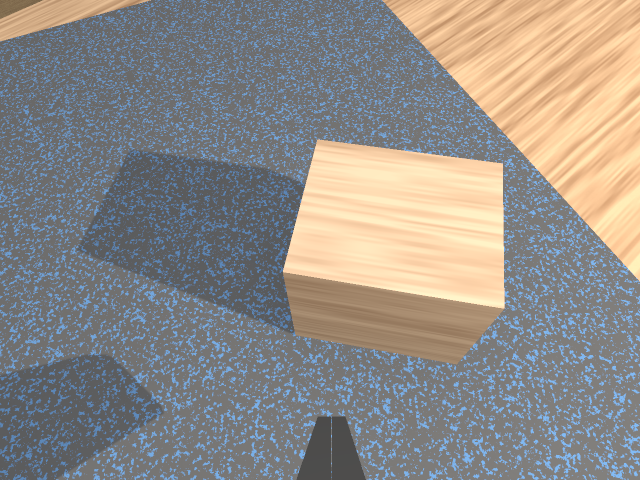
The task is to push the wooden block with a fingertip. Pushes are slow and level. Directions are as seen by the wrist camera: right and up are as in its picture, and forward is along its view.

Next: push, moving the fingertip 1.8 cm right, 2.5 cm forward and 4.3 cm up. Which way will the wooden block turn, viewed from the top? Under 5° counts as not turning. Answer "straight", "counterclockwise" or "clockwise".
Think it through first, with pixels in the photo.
The push goes from (331, 439) to (385, 270).
In the photo, it goes mostly up.
The center of mass is at (390, 256). Projected to the push's height, it's at (395, 232).
The push's line passes through the center of mass.
Pushing up, through the center of mass, slides it with almost no turn.
Answer: straight

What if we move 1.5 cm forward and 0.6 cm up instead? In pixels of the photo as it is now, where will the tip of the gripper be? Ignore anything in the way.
(330, 396)

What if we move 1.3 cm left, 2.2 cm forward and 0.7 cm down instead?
(288, 431)

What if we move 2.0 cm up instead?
(331, 363)

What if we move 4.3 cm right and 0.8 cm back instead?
(508, 454)
